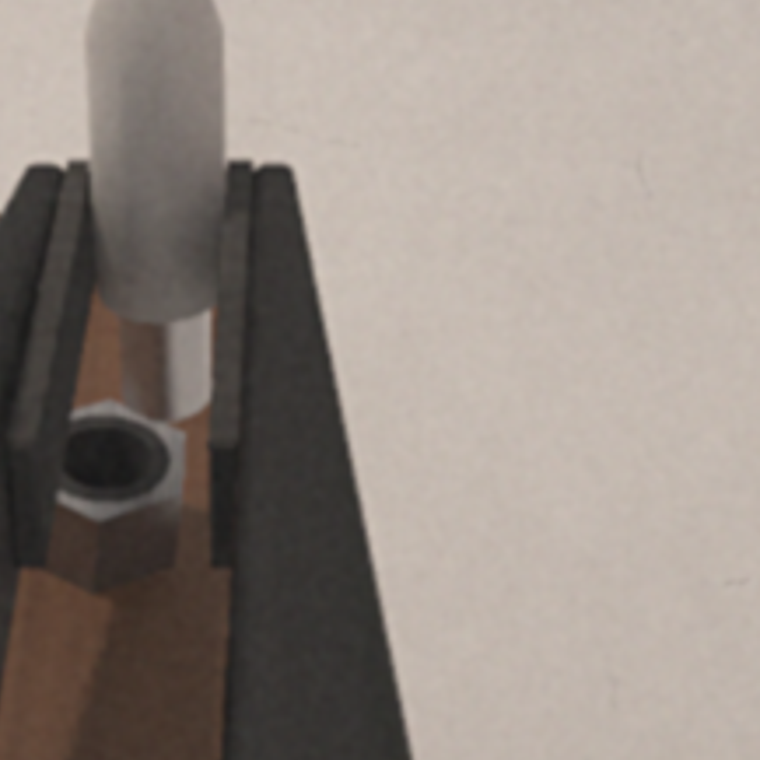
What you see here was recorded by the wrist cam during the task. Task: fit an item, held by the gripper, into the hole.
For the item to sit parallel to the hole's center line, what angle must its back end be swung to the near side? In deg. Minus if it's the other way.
0

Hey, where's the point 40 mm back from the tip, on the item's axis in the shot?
[154, 42]

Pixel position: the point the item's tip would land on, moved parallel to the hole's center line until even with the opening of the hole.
[161, 456]

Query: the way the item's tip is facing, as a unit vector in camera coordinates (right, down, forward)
[0.00, 0.92, 0.40]

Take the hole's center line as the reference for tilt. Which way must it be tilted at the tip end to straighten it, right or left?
left

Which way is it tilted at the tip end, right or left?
right

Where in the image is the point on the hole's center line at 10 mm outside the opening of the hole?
[111, 375]

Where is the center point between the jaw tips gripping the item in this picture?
[162, 212]

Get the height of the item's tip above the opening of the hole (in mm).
6.6 mm

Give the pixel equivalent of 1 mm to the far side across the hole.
6.7

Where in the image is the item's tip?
[166, 403]

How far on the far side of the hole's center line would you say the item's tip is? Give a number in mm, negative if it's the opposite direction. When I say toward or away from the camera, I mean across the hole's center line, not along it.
0.7

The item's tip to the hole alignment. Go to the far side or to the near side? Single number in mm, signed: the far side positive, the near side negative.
-0.7

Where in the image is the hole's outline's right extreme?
[152, 460]

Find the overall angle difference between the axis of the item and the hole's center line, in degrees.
6°
